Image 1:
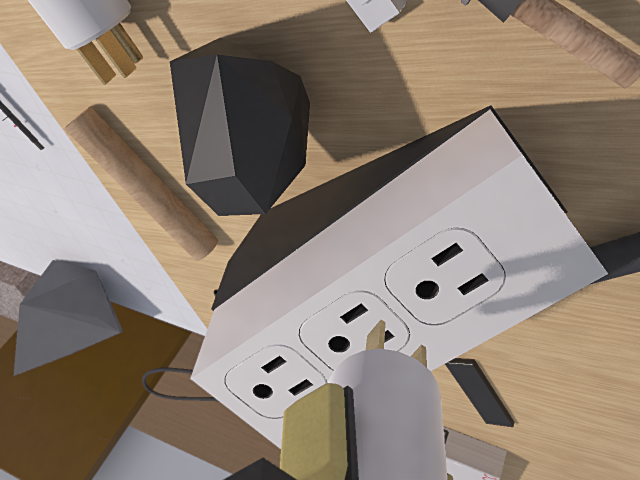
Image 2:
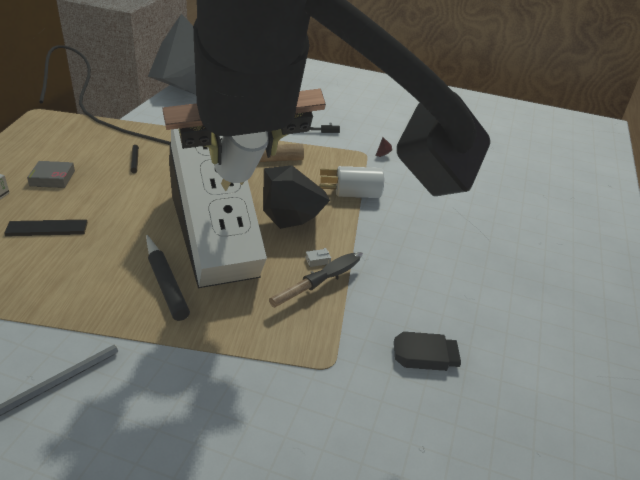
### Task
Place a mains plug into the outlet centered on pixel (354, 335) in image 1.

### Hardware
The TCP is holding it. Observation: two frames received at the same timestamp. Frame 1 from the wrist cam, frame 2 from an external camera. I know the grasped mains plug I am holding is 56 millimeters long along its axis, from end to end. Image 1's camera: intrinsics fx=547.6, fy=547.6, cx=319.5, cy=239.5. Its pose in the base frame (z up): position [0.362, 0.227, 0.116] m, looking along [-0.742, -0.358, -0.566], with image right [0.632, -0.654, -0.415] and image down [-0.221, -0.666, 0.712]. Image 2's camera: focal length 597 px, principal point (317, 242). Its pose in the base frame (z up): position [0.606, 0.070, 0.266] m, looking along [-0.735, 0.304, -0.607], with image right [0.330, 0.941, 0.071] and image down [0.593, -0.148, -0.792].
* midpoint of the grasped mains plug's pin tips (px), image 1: (385, 353)
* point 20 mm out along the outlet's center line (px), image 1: (354, 384)
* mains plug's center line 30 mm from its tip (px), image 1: (380, 436)
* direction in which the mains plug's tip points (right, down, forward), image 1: [0.15, -0.42, 0.90]
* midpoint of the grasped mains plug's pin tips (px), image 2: (228, 178)
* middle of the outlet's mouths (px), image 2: (220, 176)
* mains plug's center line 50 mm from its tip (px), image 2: (246, 137)
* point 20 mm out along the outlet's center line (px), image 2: (222, 161)
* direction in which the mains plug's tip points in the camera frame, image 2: [-0.35, 0.42, 0.84]
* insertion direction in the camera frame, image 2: [-0.22, 0.40, 0.89]
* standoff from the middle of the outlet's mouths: 1.72 cm
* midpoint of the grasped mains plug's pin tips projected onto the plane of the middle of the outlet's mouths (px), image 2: (225, 190)
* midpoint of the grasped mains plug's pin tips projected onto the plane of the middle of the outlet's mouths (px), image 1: (382, 312)

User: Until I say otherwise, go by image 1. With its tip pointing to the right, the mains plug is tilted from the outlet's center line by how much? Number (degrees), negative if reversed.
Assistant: 5.0

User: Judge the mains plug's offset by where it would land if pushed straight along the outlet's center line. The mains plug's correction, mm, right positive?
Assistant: -8.6 mm

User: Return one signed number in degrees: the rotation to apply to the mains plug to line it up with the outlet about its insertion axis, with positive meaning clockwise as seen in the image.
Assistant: 17.9

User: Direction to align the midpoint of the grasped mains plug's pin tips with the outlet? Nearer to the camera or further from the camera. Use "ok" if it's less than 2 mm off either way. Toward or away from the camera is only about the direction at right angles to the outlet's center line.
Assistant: further

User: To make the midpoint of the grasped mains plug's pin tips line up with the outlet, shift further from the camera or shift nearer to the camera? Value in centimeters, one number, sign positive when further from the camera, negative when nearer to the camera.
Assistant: 0.82

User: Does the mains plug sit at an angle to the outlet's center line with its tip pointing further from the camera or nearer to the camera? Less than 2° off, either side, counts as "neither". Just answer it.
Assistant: further

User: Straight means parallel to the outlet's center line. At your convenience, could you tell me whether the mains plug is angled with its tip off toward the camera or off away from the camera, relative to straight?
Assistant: Away

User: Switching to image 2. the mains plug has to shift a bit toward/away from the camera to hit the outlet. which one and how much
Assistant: away, 10.6 mm

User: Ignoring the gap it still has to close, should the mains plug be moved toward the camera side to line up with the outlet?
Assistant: No
